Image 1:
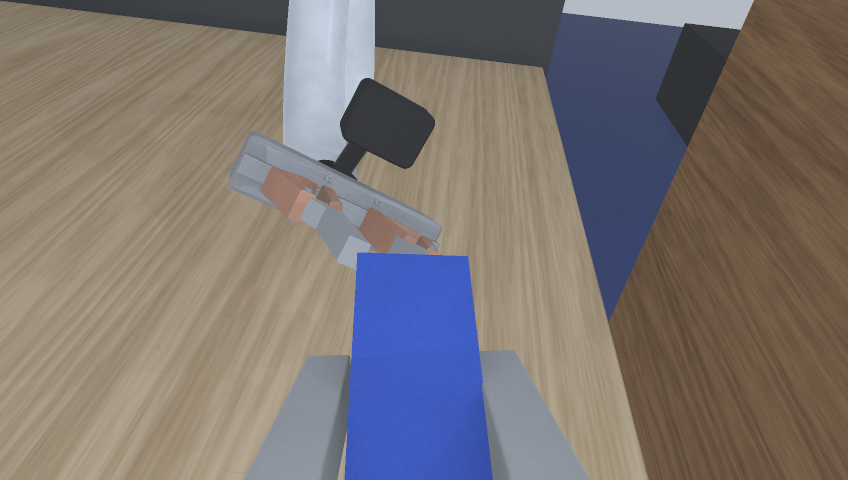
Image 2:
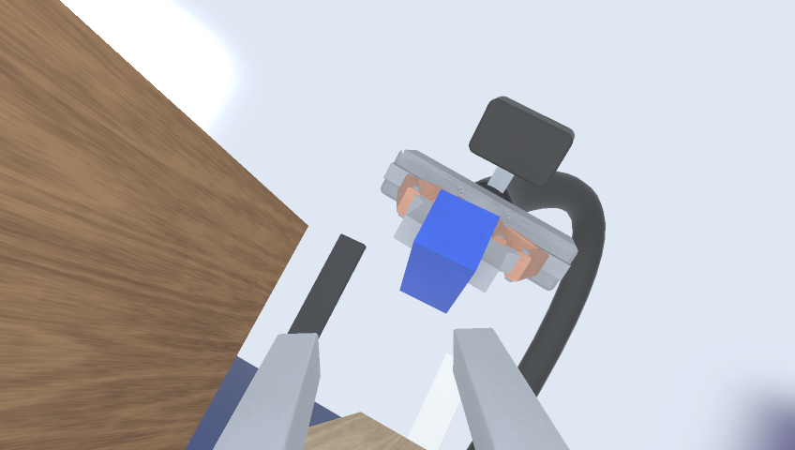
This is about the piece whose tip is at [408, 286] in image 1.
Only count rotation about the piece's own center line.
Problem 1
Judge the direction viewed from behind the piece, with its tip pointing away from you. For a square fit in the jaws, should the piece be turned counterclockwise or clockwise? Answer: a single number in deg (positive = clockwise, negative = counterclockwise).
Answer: -6
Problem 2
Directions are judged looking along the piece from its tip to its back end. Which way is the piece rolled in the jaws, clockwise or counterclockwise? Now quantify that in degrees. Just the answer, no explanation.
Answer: counterclockwise, 6°
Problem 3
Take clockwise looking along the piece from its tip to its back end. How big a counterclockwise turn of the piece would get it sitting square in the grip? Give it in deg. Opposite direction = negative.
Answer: -6
